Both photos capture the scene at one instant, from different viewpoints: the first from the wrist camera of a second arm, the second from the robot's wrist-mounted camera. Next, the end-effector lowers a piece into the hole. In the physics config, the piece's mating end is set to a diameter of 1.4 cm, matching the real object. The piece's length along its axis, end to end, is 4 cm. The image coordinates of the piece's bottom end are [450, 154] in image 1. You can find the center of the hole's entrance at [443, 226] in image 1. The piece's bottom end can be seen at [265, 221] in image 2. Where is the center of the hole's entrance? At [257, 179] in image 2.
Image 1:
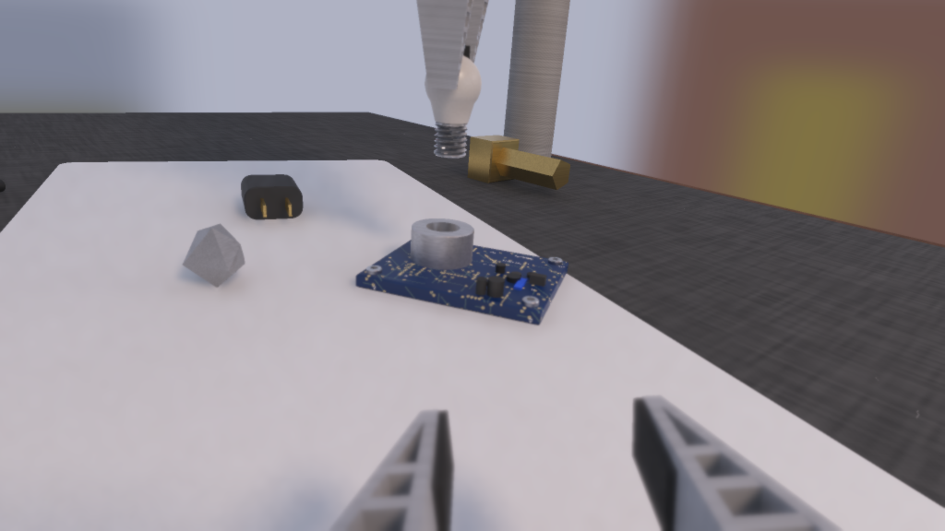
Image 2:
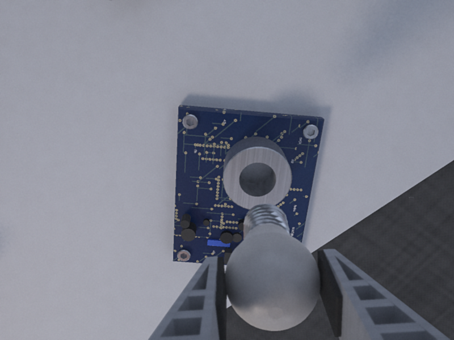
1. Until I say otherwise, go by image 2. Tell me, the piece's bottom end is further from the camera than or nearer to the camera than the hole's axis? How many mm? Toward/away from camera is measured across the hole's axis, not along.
further, 1.1 mm
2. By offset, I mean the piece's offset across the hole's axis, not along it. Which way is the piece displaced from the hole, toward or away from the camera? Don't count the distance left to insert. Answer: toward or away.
away
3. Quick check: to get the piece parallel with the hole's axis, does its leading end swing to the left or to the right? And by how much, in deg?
left, 2 degrees
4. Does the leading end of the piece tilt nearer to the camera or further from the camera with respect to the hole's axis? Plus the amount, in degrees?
further, 1 degree
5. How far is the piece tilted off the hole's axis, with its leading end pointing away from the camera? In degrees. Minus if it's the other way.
1
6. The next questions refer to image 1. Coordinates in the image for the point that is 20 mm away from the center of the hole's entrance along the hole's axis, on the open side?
[445, 182]
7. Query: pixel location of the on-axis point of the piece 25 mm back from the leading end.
[452, 93]
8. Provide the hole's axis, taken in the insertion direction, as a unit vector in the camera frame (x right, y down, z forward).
[-0.08, 0.93, 0.35]
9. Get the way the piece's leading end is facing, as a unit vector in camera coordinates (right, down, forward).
[-0.06, 0.92, 0.38]
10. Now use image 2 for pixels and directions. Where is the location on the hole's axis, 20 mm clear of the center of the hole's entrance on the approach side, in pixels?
[261, 201]
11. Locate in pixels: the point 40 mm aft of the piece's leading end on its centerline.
[275, 312]
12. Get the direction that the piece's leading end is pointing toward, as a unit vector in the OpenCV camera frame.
[0.04, -0.34, 0.94]
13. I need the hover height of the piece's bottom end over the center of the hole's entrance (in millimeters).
32.1 mm
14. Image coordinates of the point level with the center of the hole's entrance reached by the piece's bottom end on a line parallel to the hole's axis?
[257, 182]
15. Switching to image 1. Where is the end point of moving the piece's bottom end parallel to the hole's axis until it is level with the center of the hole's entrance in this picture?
[445, 227]
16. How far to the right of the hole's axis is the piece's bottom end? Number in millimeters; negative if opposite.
1.1
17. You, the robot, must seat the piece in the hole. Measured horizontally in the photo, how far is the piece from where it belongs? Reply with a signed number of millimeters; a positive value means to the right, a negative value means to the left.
+1.1 mm
